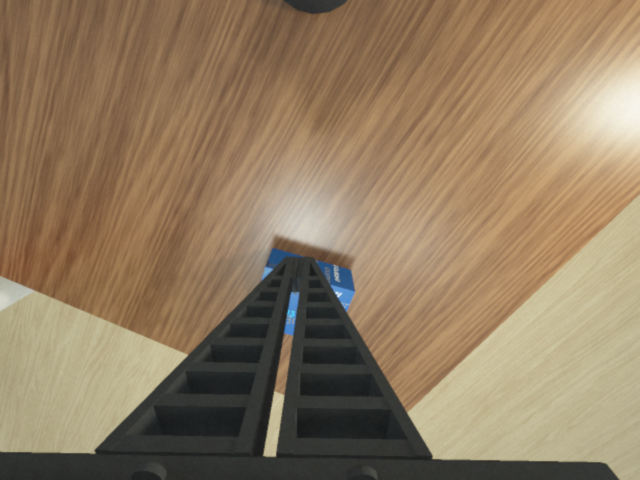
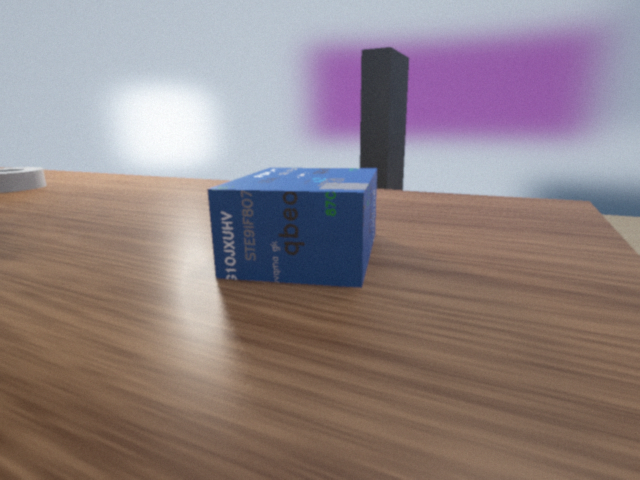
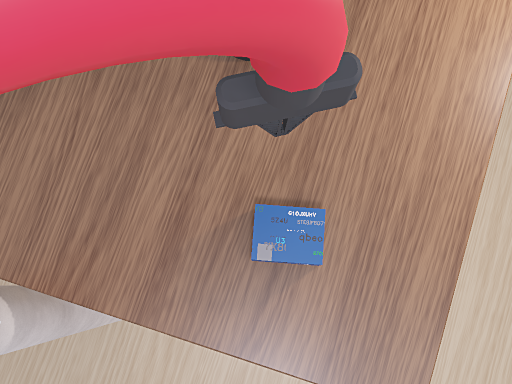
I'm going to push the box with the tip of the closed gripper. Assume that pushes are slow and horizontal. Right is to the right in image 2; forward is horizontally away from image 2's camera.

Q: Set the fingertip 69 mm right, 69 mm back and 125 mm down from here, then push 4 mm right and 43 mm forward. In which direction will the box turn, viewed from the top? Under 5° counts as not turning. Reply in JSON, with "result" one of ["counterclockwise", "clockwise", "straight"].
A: {"result": "clockwise"}
